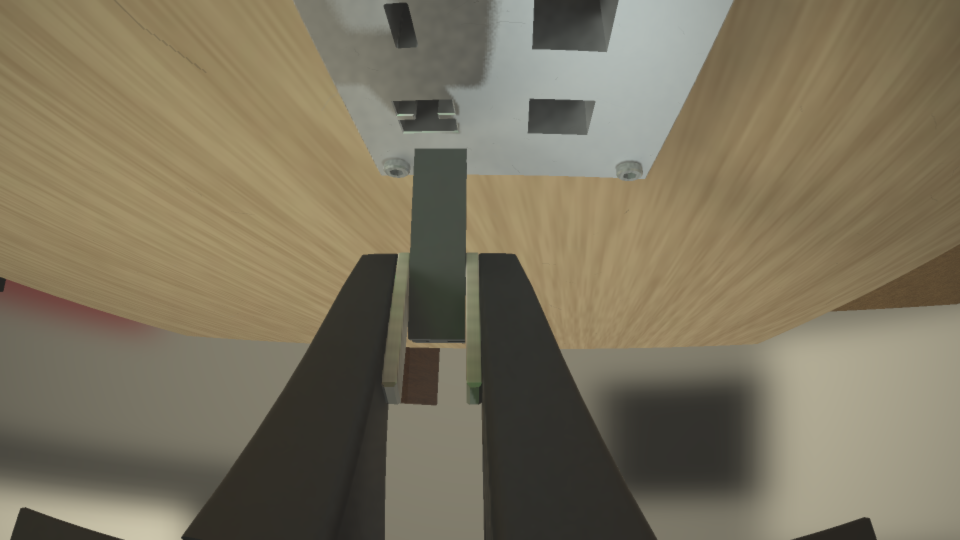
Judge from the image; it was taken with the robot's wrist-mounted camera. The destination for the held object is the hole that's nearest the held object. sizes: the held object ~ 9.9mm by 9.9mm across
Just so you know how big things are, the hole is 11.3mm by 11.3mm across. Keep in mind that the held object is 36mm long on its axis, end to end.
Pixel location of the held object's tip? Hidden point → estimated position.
(441, 159)
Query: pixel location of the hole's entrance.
(426, 117)
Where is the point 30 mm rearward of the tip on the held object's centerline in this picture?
(438, 310)
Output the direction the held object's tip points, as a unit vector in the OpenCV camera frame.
[0.00, -0.98, 0.21]
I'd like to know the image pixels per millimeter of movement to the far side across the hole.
2.7
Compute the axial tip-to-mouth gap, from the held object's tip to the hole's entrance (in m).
0.0068 m
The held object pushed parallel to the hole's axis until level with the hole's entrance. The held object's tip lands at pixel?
(444, 130)
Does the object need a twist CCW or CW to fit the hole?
It needs a 4.7° twist CCW.
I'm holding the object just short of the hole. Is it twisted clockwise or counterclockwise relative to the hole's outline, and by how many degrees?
Clockwise, 4.7 degrees.
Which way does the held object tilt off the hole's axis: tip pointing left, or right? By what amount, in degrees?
left, 2.5°
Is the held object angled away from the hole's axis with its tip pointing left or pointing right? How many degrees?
left, 2.5°
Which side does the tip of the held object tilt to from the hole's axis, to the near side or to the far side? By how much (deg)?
near side, 3.8°
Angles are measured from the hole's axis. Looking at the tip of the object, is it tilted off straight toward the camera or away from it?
Toward
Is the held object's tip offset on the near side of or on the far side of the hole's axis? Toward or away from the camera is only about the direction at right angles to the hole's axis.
far side
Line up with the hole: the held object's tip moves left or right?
left
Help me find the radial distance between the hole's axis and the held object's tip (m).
0.0058 m
